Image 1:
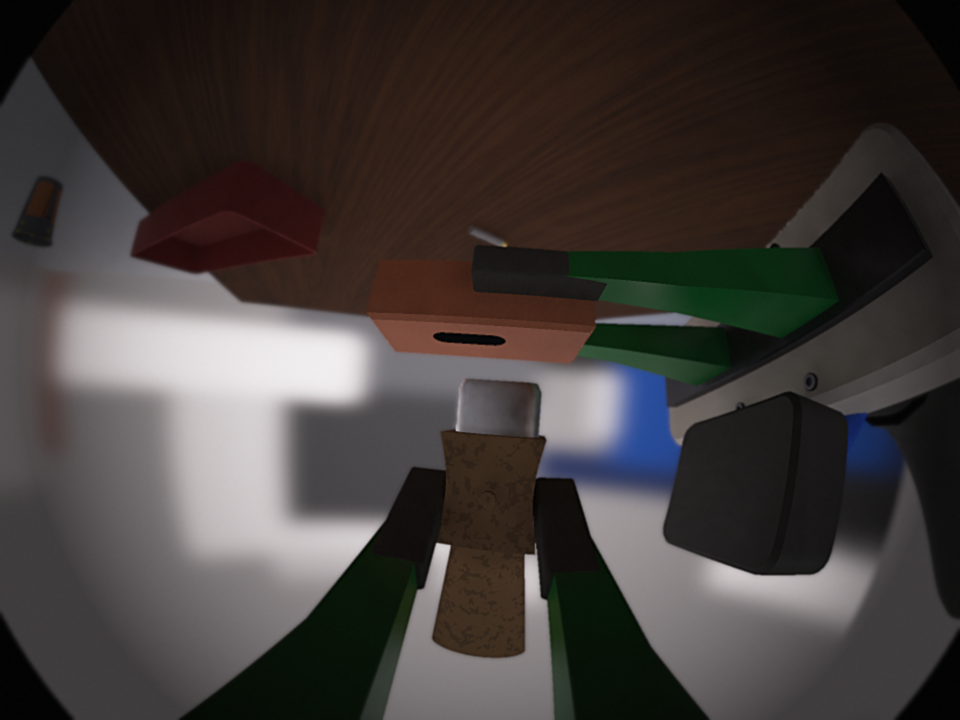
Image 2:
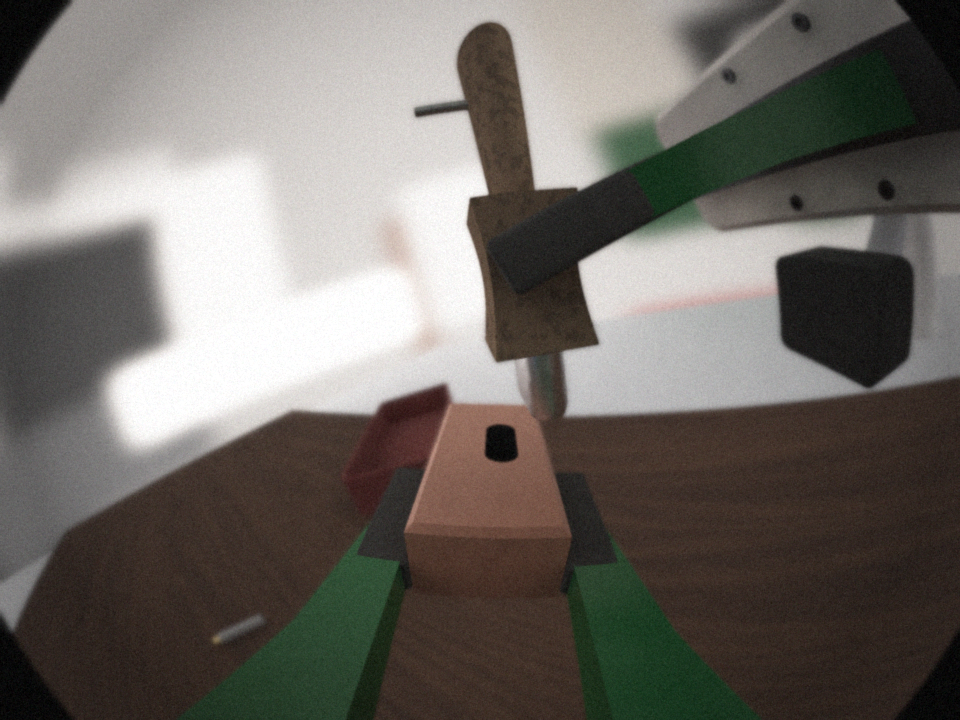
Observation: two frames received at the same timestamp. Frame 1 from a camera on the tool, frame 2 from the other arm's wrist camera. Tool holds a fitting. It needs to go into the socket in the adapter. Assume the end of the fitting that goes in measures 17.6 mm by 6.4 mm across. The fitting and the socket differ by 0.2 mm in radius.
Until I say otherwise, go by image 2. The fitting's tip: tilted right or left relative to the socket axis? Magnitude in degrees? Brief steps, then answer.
Tip at (541, 403)
50 mm back along its center line: (497, 124)
If it were straight, that would be at (548, 122)
The difference has a component of 50.7 px left
At about 5.8 px/mm, that's 50.7 / 5.8 = 8.7 mm
Its back end leans asin(8.7 / 50) = 10° that way, so its tip points right
Answer: 10 degrees right
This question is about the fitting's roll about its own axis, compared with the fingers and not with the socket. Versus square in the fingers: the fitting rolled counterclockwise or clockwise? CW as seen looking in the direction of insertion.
Counterclockwise
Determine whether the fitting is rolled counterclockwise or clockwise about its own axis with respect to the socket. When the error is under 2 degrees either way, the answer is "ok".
Counterclockwise
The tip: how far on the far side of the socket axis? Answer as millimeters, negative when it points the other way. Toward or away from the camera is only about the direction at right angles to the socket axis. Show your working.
Image 2: tip at (541, 403), socket at (501, 441)
Image 1: tip at (500, 381), socket at (469, 339)
Let g be the gap along the axis, d the offset away from image 2's camera, and s the offset to the right in image 2
s ≈ 7.5 mm
In image 2 it looks 7.0 mm out along the axis: 0.89 g + 0.45 d - 0.03 s = 7.0
In image 1 it looks 7.6 mm across the axis (right is positive): -1.0 d - 0.02 s = 7.6
Solving: g = 12.0 mm, d = -7.8 mm
Answer: -7.8
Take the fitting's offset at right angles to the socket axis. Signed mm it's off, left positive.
-7.5 mm
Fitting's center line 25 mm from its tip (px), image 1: (491, 497)
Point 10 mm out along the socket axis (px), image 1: (464, 378)
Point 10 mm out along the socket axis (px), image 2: (502, 397)
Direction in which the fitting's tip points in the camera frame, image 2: [0.16, 0.96, 0.22]
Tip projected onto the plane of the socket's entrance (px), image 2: (536, 461)
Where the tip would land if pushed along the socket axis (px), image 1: (504, 330)
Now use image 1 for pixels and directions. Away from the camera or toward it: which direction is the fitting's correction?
Away from the camera.
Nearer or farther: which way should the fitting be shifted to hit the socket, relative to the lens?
Farther
